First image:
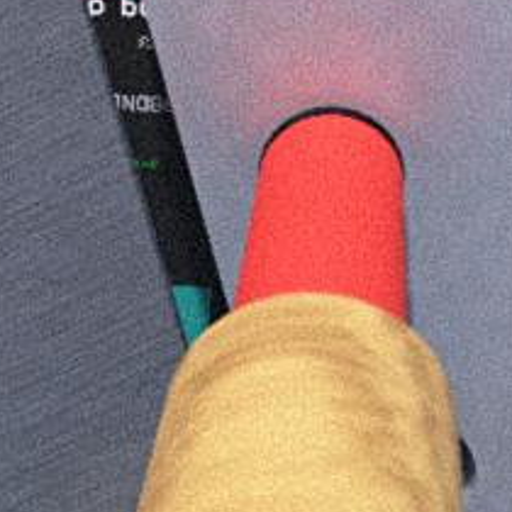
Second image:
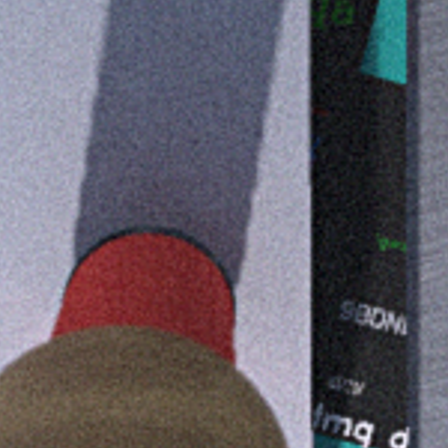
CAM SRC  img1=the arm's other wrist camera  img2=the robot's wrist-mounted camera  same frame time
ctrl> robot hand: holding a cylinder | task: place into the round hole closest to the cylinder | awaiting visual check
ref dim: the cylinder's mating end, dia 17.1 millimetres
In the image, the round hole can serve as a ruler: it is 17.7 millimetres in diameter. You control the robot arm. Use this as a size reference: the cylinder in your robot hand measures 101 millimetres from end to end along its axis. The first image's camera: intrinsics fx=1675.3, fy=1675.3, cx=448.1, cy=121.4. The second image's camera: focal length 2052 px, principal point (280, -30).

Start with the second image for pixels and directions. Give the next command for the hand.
It's lined up and straight, so push it straight in.
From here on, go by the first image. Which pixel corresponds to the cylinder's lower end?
(330, 184)
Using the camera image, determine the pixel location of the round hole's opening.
(331, 175)
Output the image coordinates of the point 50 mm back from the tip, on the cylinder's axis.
(314, 387)
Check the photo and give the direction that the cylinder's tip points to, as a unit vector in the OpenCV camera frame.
[-0.04, -0.33, 0.94]
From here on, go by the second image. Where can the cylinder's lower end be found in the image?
(147, 318)
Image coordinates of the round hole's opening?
(148, 312)
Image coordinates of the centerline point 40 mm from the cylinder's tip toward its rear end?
(130, 432)
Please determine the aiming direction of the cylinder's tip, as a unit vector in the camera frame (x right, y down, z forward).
[-0.03, -0.06, 1.00]
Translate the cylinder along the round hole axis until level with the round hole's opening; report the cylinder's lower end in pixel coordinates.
(148, 312)
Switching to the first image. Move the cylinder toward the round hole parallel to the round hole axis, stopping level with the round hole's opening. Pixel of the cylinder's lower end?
(331, 175)
